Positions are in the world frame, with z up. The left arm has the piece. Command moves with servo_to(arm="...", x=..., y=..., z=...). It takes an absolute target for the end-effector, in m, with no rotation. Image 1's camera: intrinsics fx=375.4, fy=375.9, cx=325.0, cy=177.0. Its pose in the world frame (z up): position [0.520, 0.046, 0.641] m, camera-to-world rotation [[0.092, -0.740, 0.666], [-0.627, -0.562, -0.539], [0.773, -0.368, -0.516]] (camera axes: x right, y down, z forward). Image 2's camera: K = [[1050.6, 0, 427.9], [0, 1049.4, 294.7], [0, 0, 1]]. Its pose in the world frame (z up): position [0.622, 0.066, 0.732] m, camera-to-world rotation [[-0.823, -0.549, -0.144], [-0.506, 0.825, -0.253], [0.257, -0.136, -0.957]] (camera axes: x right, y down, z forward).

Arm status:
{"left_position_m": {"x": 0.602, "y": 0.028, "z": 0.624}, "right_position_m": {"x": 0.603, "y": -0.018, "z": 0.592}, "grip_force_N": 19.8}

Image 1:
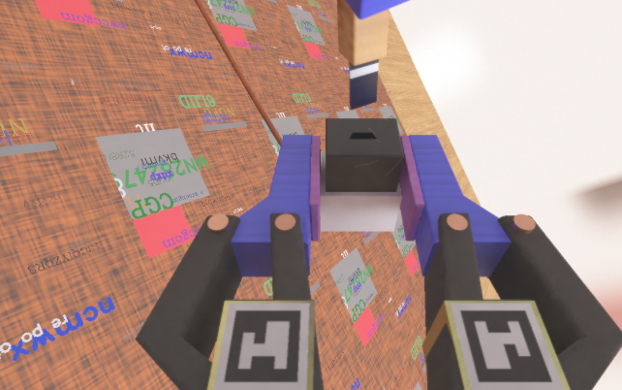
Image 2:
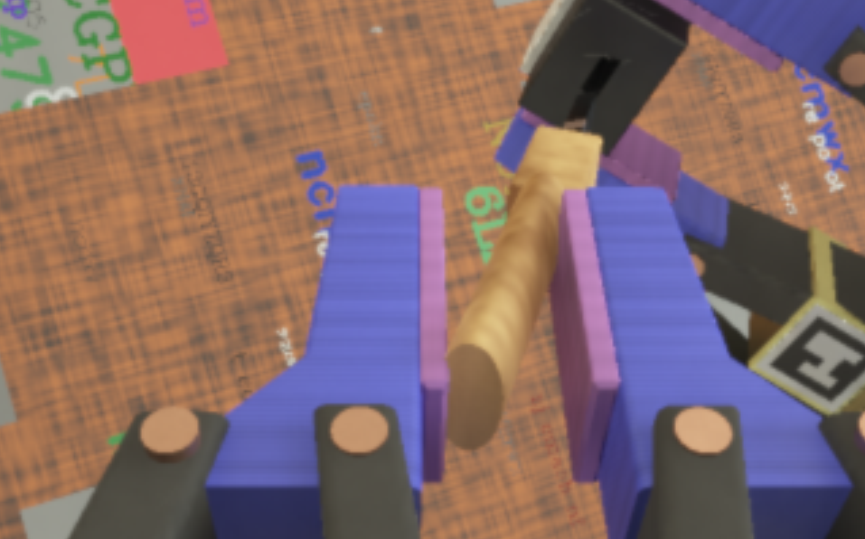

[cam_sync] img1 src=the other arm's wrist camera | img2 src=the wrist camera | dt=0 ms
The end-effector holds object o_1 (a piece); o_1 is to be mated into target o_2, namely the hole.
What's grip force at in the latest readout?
19.8 N
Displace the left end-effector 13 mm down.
servo_to(arm="left", x=0.602, y=0.028, z=0.611)
